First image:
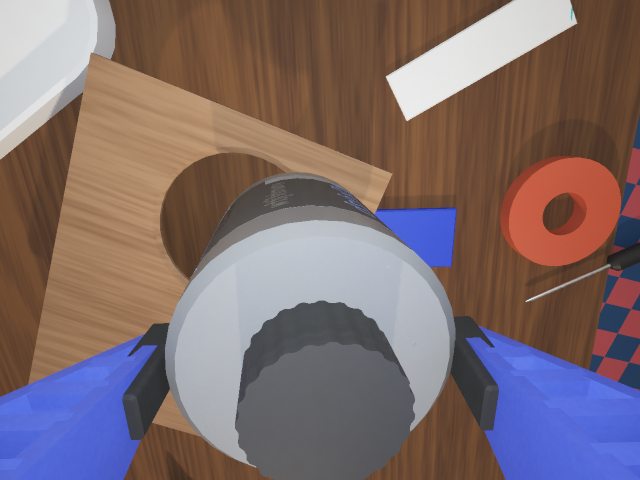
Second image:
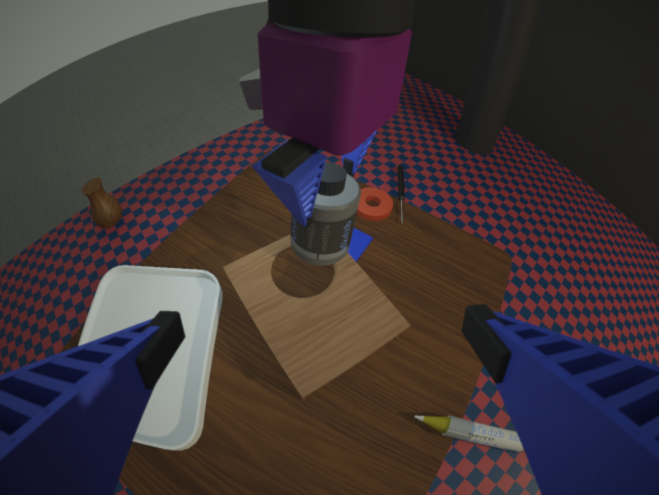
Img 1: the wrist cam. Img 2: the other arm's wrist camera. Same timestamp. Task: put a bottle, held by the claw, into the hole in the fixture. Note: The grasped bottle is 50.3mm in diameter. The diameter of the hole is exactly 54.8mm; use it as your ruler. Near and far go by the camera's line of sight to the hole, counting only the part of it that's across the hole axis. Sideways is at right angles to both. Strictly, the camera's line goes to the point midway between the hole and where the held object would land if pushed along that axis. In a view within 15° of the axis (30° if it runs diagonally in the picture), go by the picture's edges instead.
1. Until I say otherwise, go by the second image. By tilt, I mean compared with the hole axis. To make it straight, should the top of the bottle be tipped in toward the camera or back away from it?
It should be tipped 5 degrees in toward the camera.

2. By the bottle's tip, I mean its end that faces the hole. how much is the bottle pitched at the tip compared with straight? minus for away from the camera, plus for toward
+5°

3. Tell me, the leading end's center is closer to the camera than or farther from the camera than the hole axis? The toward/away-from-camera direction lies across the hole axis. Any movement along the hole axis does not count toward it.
Farther

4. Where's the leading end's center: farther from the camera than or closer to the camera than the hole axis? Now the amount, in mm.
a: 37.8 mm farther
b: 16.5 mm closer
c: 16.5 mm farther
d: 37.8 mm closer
c

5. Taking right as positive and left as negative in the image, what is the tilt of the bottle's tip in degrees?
-3°

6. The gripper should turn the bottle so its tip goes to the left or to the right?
So the tip goes to the right.

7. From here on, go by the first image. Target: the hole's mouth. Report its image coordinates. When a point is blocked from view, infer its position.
(236, 232)

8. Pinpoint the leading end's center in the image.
(296, 249)

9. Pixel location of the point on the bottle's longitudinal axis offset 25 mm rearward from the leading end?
(301, 280)

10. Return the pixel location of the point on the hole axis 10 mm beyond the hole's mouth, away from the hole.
(230, 240)

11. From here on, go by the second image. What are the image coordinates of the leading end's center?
(319, 244)

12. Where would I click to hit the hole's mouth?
(302, 268)

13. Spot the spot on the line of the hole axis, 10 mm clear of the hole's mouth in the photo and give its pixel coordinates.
(302, 262)

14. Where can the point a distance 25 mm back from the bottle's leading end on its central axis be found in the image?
(322, 222)

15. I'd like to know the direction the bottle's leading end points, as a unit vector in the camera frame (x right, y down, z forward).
[-0.11, 0.67, 0.73]

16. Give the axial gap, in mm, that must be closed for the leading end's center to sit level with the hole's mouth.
13.3 mm

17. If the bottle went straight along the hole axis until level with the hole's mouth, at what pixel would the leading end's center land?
(319, 253)

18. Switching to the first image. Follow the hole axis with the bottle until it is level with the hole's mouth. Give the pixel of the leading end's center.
(298, 237)

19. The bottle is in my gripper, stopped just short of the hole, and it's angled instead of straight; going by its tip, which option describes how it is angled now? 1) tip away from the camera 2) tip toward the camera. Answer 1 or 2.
1

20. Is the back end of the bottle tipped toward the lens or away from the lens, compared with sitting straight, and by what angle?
Toward the lens, 2°
